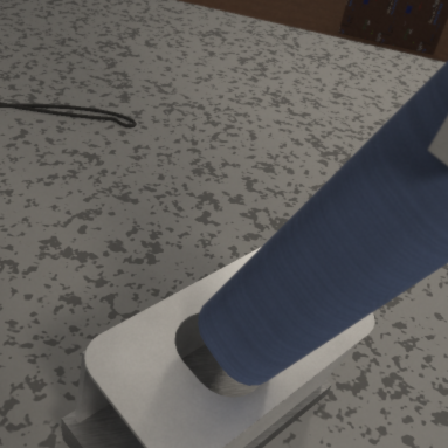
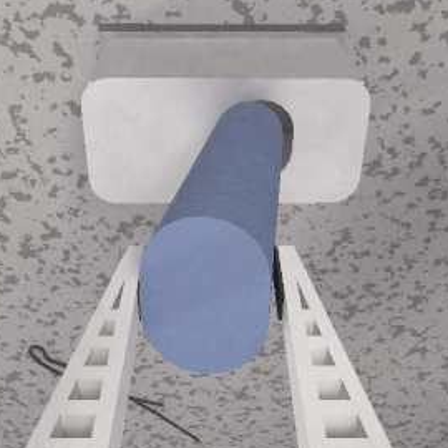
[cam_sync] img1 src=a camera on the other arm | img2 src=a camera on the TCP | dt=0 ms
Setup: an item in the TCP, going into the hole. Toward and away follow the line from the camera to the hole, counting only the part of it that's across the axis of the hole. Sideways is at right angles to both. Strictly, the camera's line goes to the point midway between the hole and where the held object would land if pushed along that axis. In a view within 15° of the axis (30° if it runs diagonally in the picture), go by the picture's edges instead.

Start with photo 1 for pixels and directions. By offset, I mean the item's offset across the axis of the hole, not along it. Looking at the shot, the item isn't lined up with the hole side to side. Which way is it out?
Right

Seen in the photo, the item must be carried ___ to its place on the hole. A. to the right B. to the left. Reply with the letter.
B

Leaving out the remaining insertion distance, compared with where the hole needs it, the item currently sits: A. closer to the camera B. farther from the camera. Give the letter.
B

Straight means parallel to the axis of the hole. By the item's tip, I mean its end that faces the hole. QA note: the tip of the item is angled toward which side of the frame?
Left

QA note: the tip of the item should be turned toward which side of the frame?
Right

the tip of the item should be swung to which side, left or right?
right
